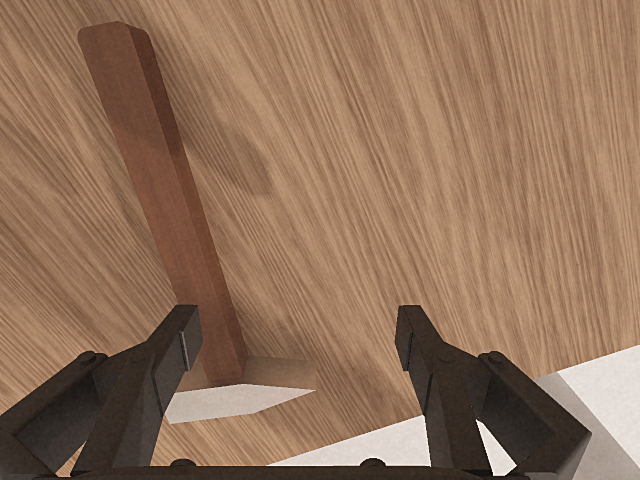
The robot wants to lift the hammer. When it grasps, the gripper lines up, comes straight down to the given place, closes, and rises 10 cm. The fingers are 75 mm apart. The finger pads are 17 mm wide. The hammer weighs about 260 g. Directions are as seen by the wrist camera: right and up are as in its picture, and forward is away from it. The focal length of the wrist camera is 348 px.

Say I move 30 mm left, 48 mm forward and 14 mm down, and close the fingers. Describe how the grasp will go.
It's held firmly, and lifts cleanly.
